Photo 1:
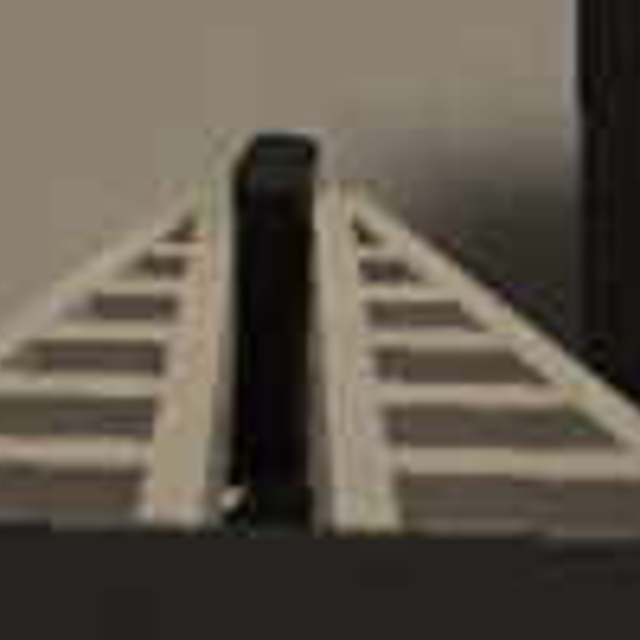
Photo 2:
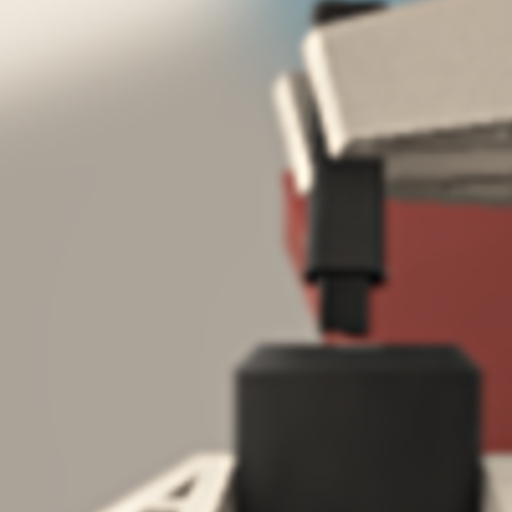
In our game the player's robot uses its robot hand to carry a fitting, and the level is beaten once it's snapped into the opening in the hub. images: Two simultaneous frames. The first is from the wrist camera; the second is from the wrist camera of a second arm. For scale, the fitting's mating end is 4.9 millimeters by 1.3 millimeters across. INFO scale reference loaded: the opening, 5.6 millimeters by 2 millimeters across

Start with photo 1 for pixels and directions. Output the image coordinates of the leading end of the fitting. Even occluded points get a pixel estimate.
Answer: (267, 499)
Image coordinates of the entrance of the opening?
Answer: (289, 533)
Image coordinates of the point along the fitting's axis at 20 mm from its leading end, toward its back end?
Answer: (272, 306)
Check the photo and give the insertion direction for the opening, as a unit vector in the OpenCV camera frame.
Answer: [0.27, 0.88, 0.39]
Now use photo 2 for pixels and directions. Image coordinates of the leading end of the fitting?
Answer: (344, 334)
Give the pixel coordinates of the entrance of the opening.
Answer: (377, 343)
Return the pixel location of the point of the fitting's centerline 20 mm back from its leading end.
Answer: (348, 136)
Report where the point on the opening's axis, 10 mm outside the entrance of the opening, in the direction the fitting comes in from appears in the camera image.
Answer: (377, 237)
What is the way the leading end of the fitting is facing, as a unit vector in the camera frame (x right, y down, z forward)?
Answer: [-0.02, 0.96, -0.29]
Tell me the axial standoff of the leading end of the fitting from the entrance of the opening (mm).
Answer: 1
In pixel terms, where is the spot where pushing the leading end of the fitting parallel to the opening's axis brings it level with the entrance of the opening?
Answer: (344, 344)
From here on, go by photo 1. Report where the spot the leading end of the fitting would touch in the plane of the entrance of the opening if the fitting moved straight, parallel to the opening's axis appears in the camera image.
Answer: (270, 508)
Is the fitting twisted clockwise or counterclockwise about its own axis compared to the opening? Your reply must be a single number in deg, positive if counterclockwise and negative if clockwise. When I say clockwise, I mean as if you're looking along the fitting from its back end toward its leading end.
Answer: 2.7
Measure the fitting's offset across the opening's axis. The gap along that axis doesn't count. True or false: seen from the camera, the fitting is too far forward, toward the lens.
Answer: False
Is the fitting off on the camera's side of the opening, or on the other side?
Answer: the other side
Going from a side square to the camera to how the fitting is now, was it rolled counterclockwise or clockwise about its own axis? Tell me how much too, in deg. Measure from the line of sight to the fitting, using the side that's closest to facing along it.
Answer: Hard to tell from this view: somewhere between 22.0° clockwise and 20.0° counterclockwise. I'd look again from closer, or from another side.
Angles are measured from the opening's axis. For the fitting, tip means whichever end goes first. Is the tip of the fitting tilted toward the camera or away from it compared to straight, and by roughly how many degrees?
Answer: Away from the camera, 10.7°
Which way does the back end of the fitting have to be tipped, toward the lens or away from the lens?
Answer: Away from the lens
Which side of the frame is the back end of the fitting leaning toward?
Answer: Right
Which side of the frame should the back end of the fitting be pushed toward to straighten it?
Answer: Left
